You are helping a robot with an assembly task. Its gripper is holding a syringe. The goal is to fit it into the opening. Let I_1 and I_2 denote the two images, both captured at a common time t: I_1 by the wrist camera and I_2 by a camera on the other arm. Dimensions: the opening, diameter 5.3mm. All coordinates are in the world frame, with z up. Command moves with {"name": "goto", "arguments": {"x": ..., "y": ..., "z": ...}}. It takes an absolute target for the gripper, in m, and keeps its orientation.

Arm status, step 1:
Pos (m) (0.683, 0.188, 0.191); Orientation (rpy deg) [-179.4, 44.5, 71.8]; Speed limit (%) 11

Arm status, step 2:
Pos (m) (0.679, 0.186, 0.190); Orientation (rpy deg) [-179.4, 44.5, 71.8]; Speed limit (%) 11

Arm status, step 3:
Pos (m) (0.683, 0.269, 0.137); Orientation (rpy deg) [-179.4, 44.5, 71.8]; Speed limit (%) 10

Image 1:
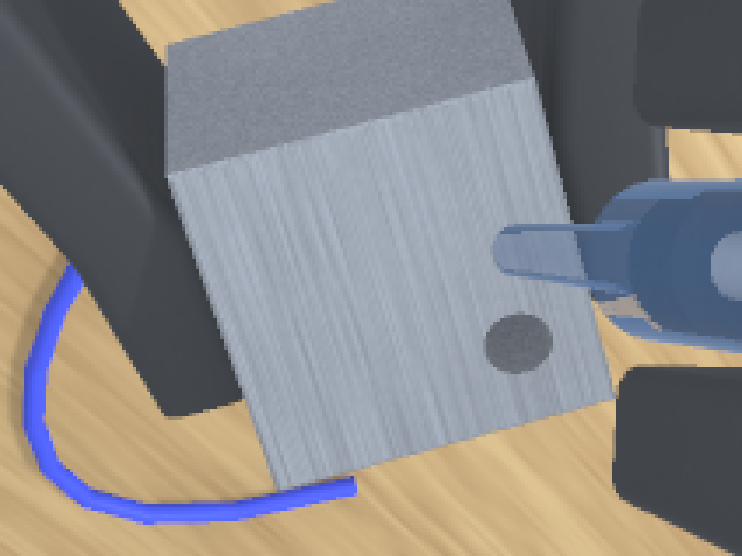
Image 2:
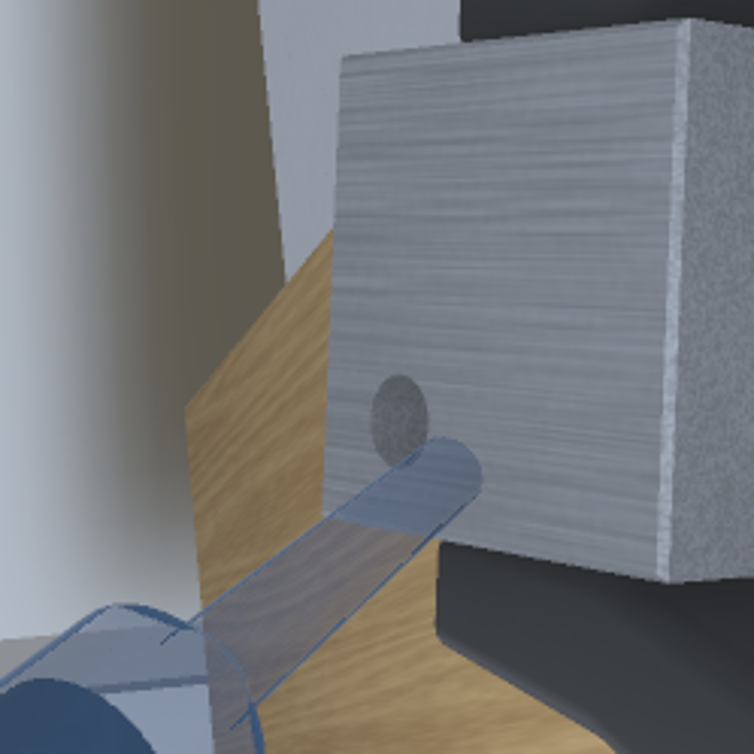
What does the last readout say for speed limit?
10%
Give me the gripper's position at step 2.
(0.679, 0.186, 0.190)
